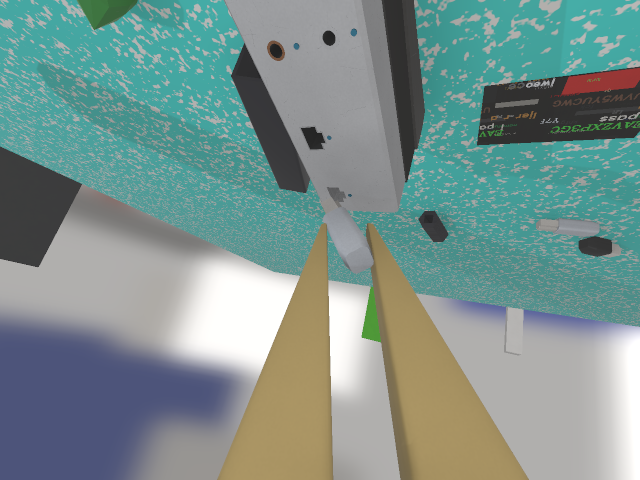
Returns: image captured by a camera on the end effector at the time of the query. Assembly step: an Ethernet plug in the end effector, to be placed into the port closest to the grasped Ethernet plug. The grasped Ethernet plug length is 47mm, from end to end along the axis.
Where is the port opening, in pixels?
(335, 194)

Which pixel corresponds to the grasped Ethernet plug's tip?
(329, 208)

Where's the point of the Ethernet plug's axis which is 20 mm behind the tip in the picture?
(340, 226)

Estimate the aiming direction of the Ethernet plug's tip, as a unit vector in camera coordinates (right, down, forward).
[-0.23, -0.53, 0.81]

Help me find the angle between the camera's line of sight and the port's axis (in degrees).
53 degrees

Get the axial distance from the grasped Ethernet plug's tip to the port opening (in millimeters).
11 mm

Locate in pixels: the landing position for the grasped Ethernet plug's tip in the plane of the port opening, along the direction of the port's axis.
(335, 193)

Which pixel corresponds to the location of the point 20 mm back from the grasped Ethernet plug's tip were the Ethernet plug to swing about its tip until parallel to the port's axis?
(318, 239)

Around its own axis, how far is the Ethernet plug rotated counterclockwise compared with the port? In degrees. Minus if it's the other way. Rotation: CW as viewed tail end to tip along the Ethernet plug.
+5

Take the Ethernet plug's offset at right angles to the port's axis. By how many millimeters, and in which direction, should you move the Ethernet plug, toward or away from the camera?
2 mm away from the camera

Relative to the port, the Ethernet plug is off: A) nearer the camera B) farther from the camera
A

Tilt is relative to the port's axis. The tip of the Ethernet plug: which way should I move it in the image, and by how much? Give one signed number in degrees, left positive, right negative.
-23°

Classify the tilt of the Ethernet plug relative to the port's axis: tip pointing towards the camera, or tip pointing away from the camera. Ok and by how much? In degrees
away, 35 degrees
